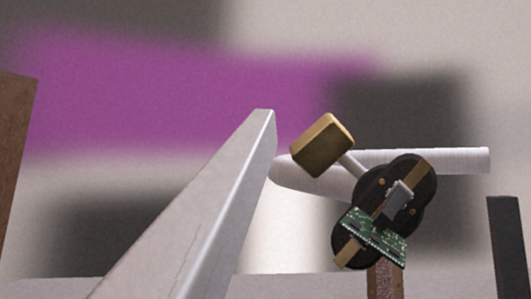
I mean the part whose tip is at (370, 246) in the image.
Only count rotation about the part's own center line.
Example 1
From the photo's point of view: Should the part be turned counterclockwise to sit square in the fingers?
no
